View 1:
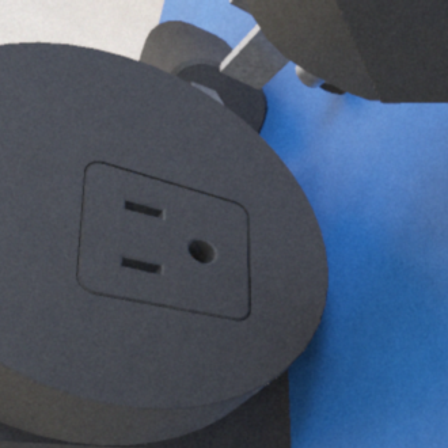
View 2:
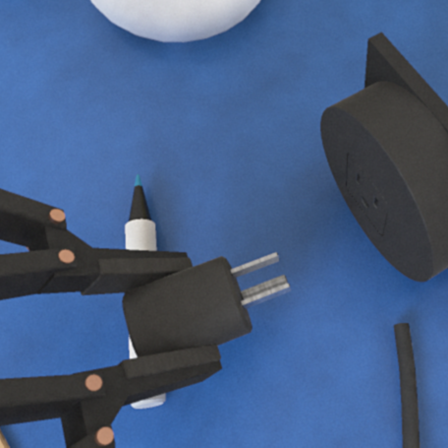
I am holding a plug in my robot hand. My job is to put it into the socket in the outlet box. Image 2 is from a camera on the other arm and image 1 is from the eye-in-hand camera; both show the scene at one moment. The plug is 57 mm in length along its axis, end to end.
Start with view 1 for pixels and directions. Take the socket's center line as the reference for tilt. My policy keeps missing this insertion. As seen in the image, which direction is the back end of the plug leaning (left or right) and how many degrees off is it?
Right, 5.4 degrees

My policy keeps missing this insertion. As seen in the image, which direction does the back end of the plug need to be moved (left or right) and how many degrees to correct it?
Left, 5.4 degrees

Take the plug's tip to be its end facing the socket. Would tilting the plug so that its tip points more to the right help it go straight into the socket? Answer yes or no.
yes

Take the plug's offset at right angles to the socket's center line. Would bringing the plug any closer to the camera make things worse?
No

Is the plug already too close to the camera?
No

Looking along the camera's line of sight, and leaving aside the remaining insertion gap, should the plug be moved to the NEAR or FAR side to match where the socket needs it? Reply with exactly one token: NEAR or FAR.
NEAR

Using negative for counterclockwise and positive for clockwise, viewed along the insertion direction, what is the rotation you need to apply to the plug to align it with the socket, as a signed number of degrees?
-2.2°

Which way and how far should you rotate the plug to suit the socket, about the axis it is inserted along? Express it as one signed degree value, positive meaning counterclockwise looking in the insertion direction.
+2.2°

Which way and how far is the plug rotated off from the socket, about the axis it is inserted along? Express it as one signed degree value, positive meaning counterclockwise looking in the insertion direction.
-2.2°

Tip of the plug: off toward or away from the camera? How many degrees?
Away, 9.1°

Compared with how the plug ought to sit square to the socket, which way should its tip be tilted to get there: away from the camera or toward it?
Toward it

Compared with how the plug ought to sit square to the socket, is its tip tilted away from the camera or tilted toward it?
Away from the camera
